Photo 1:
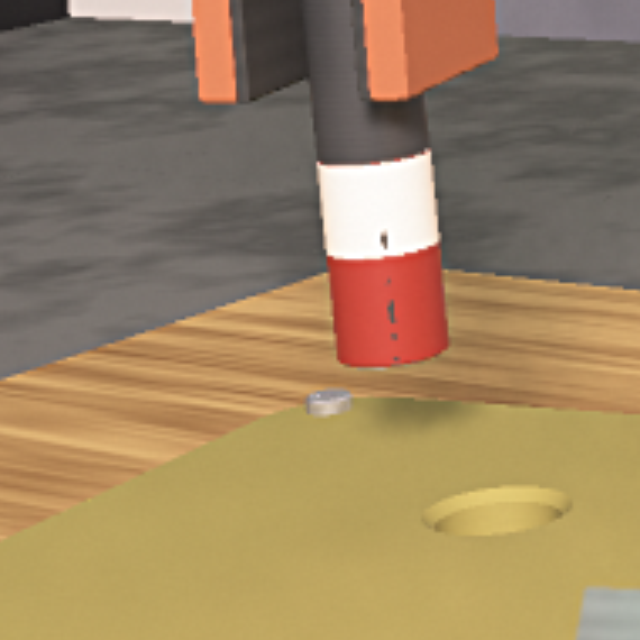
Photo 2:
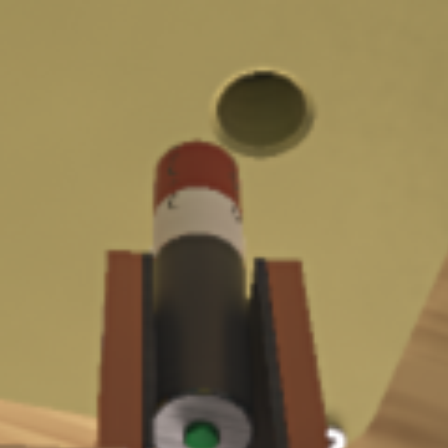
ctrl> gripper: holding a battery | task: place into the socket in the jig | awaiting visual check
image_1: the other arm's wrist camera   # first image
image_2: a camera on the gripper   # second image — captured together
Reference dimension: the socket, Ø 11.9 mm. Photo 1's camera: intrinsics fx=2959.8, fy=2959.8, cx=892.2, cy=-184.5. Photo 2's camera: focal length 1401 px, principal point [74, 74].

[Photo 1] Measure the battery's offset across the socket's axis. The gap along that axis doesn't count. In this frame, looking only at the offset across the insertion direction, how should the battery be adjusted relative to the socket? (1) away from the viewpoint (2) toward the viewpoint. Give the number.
2

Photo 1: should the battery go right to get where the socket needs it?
yes

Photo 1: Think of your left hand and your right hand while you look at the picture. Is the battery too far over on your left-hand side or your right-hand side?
It's too far over on the left-hand side.
